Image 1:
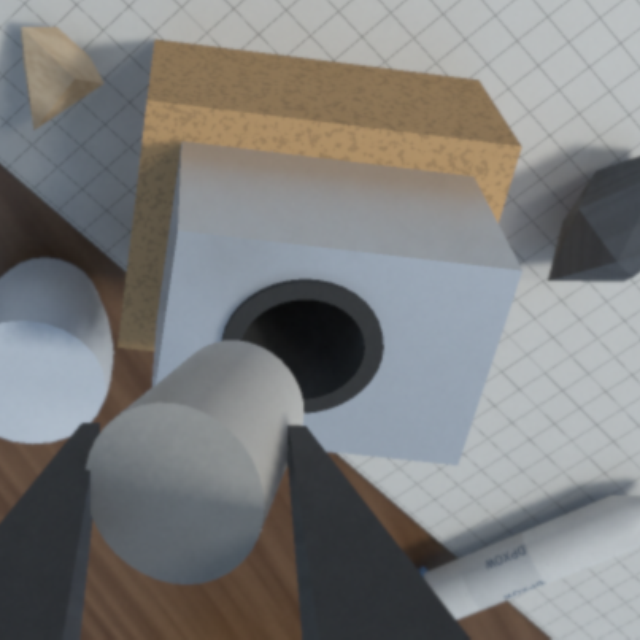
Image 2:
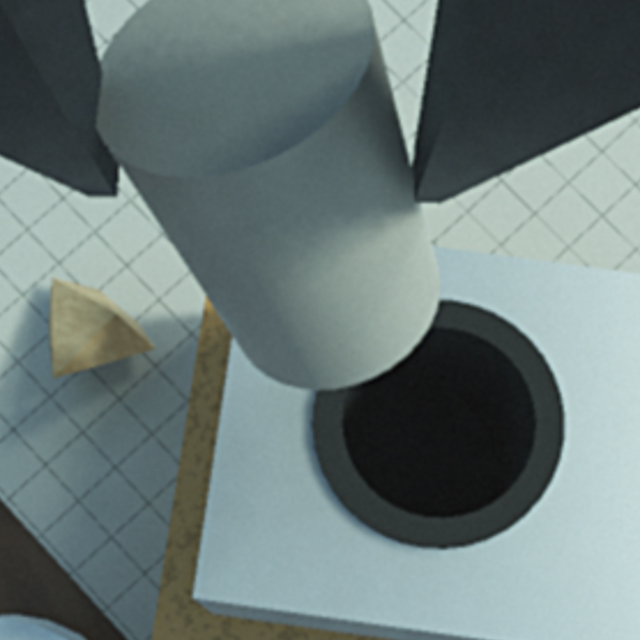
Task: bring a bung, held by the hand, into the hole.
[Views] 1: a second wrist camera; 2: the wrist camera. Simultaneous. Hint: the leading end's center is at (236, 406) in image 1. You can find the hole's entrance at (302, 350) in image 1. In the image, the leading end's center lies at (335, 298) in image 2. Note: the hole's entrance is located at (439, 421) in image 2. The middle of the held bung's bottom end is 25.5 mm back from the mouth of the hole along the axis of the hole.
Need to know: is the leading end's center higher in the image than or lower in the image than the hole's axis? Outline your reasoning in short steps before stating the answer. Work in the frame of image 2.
Leading end at (335, 298), hole at (439, 421)
Gap along the axis ≈ 25.5 mm
Pushed straight in, it lands at (329, 356)
Its miss has a component of 64.4 px toward the top of the picture
Scale that way ≈ 7.93 px/mm
Offset = 64.4 / 7.93 = 8.1 mm
Final answer: higher

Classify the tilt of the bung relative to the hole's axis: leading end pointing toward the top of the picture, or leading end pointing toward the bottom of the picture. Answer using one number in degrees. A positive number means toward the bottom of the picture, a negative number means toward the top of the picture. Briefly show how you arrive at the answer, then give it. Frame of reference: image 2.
Leading end at (335, 298)
30 mm back along its center line: (245, 97)
If it were straight, that would be at (344, 196)
The difference has a component of 112.8 px toward the top of the picture
At about 11.19 px/mm, that's 112.8 / 11.19 = 10.1 mm
Its back end leans asin(10.1 / 30) = 20° that way, so its leading end points toward the bottom of the picture
Final answer: 20

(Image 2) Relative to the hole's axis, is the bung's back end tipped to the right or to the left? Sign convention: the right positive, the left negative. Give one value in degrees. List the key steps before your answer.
Leading end at (335, 298)
30 mm back along its center line: (245, 97)
If it were straight, that would be at (344, 196)
The difference has a component of 99.2 px to the left
At about 11.77 px/mm, that's 99.2 / 11.77 = 8.4 mm
Its back end leans asin(8.4 / 30) = 16° that way, so its leading end points to the right
Final answer: -16
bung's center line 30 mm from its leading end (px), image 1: (182, 480)
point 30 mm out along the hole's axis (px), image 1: (318, 463)
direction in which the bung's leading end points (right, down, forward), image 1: [0.29, -0.11, 0.95]
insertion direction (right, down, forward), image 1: [0.01, -0.45, 0.89]
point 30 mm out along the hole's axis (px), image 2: (469, 364)
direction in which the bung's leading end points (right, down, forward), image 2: [0.28, 0.48, 0.83]
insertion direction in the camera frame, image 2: [0.00, 0.17, 0.99]
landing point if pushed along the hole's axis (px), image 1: (232, 316)
